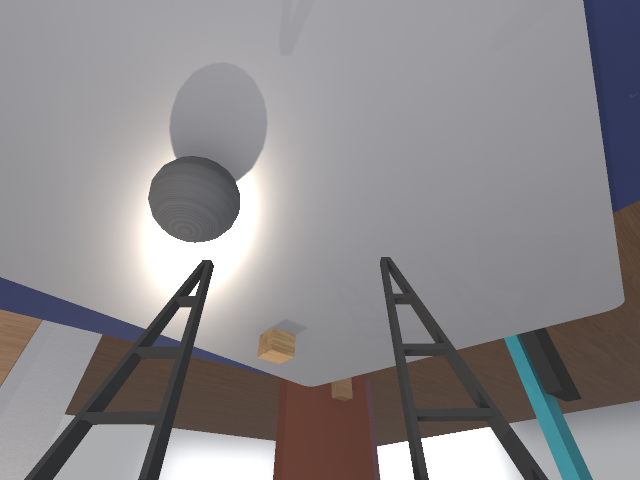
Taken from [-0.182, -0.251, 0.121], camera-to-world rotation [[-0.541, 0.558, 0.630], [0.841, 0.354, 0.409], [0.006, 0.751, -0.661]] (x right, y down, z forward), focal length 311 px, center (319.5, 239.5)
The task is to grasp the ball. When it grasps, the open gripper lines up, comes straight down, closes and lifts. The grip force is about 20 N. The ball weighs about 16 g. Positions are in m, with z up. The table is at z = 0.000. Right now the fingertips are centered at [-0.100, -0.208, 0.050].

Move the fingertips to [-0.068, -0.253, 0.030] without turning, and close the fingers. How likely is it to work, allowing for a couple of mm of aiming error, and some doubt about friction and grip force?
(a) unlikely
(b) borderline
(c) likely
b

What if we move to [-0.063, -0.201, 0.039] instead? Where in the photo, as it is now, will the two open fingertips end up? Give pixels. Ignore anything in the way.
[206, 287] and [337, 285]

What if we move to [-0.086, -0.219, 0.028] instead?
[189, 230] and [333, 228]

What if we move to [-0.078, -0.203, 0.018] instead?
[221, 236] and [349, 234]

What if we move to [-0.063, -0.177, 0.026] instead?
[257, 280] and [373, 279]
